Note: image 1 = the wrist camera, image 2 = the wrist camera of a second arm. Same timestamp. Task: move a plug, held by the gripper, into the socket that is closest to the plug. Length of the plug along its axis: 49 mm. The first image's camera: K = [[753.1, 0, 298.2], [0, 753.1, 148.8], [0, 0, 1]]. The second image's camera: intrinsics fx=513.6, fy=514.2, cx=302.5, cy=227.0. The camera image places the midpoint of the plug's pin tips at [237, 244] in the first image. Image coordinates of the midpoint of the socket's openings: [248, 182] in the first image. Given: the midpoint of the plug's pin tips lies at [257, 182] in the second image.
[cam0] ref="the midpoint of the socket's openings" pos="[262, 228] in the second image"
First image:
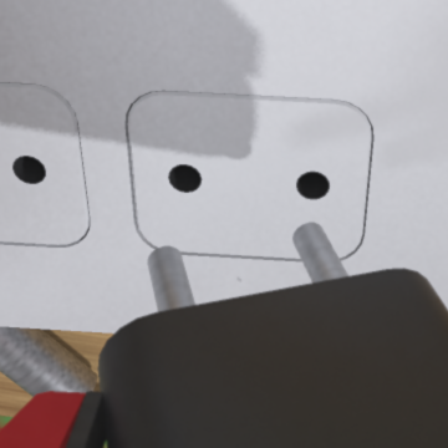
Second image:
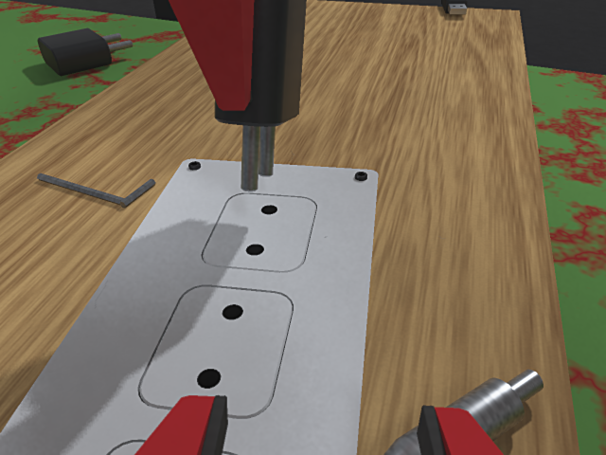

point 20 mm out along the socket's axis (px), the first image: [231, 267]
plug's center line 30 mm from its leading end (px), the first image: [309, 433]
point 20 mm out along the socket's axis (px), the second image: [257, 168]
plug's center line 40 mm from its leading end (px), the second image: [264, 24]
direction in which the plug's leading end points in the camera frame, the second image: [-0.07, 0.95, 0.30]
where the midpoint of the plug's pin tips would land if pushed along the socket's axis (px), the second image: [261, 228]
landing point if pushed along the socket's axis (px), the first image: [249, 181]
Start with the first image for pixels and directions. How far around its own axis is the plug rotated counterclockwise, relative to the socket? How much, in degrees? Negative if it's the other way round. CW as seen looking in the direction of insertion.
0
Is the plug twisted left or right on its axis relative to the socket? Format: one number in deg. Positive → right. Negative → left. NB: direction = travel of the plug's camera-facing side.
0
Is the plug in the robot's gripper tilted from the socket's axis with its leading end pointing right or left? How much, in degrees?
left, 21 deg
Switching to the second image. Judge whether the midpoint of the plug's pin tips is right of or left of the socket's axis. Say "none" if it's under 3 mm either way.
none
